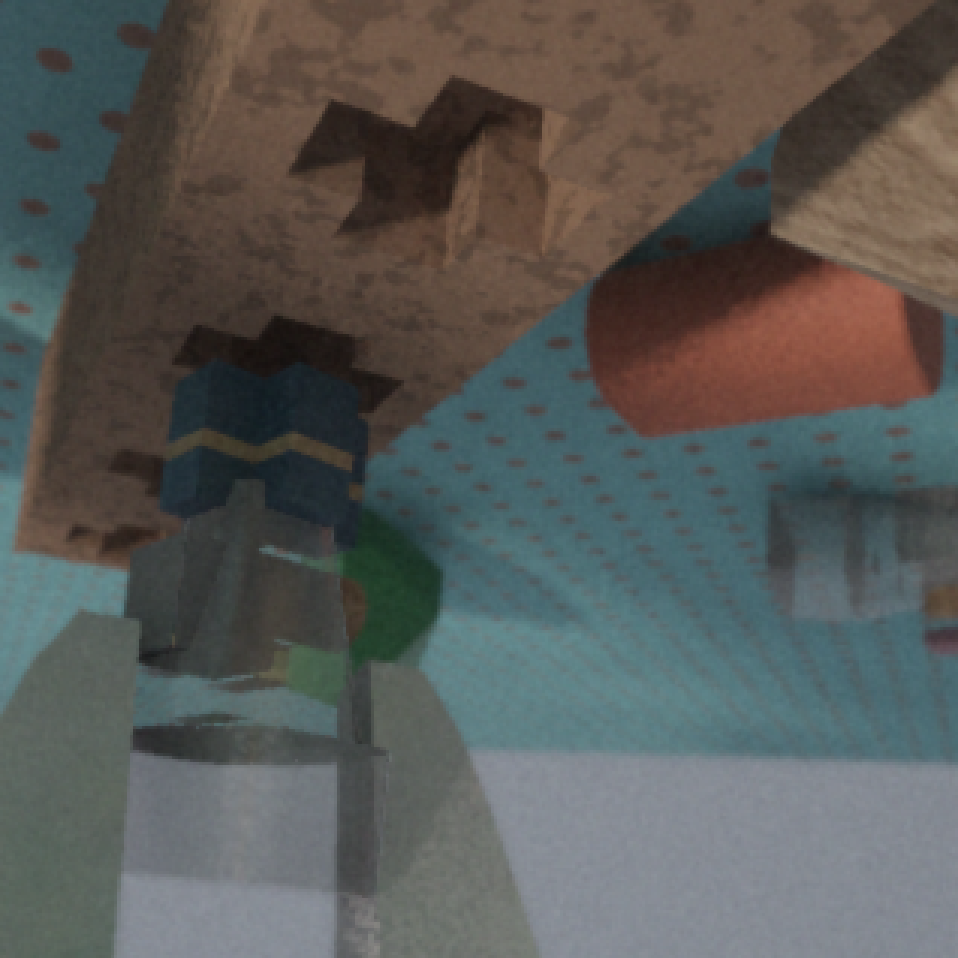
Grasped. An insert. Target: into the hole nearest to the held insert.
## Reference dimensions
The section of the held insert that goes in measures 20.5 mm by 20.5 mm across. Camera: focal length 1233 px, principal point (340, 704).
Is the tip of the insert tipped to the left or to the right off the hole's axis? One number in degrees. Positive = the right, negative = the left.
0

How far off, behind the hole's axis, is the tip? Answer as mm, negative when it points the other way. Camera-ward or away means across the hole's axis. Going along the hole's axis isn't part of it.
0.9

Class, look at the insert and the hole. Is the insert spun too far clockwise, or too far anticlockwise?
clockwise

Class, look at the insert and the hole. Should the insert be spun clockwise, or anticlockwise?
anticlockwise

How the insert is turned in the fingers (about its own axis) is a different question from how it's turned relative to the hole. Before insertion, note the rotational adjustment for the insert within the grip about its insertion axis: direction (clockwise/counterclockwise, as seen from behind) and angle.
Counterclockwise, 18°

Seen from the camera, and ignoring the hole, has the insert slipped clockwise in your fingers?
Yes

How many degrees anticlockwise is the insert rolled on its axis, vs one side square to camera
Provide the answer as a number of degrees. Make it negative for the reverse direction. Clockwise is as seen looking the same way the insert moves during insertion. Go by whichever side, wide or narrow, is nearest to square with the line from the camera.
-32

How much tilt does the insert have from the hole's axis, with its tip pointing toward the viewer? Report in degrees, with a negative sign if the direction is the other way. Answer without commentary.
0
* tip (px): (275, 399)
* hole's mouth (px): (287, 372)
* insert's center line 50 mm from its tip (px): (219, 860)
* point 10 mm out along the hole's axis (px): (277, 459)
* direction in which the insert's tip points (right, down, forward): [0.10, -0.98, 0.17]

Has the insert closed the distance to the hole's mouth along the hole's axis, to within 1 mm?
no
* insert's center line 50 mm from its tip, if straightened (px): (219, 860)
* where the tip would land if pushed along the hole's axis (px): (278, 374)
